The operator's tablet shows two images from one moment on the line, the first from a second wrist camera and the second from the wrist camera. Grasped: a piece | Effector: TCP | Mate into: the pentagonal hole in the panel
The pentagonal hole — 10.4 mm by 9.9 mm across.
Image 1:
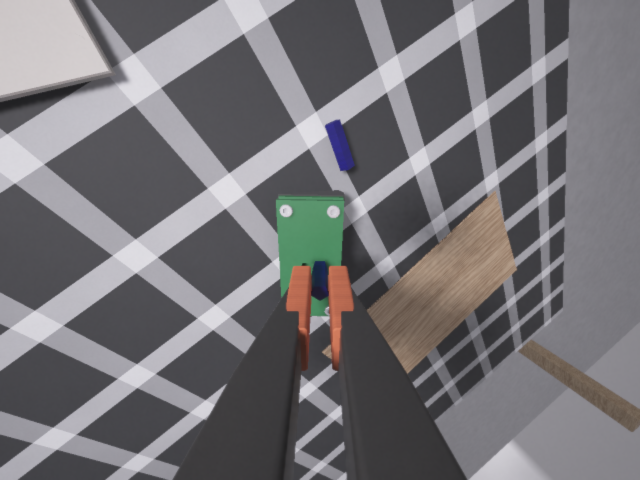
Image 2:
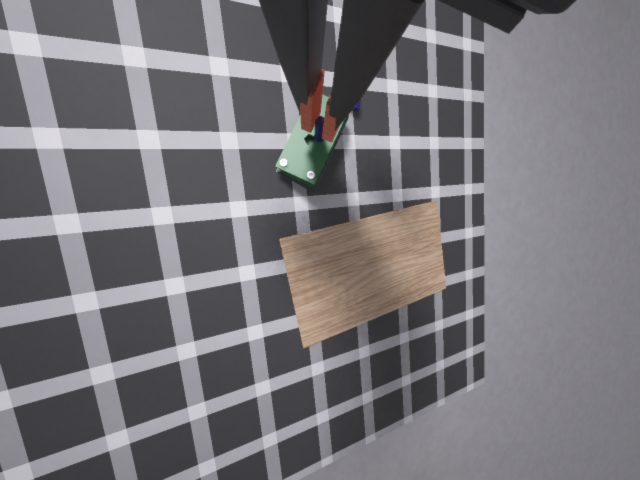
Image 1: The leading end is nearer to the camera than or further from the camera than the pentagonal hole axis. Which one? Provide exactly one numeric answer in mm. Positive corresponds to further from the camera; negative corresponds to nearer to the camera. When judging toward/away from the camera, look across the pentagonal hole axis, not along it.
-4.3

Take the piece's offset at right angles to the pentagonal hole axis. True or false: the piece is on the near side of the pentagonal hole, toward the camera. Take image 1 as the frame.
True

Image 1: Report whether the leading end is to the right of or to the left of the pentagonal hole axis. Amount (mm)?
Right, 6.8 mm

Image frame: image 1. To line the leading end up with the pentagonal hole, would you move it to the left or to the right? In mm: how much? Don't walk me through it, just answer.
Left, 6.8 mm

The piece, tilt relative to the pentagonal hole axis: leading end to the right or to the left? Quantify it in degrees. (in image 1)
Left, 1.5°

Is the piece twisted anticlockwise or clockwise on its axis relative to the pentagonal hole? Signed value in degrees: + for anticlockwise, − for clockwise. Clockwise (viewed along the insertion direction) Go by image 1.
0.7
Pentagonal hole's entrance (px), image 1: x=307, y=269
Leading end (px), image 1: x=320, y=266
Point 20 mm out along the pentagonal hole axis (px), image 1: x=305, y=288
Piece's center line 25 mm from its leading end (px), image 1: x=320, y=291
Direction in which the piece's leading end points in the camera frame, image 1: [0.00, -0.39, 0.92]
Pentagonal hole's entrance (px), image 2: x=310, y=139
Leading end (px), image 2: x=319, y=137
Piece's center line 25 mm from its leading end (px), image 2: x=321, y=122
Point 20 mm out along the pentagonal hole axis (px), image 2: x=309, y=127
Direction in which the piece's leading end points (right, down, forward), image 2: [-0.05, 0.06, 1.00]
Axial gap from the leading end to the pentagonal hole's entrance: 2.4 mm
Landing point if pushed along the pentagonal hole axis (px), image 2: x=319, y=139
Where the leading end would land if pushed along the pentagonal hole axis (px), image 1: x=320, y=264

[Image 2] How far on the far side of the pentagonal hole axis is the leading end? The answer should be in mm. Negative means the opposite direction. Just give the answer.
0.5
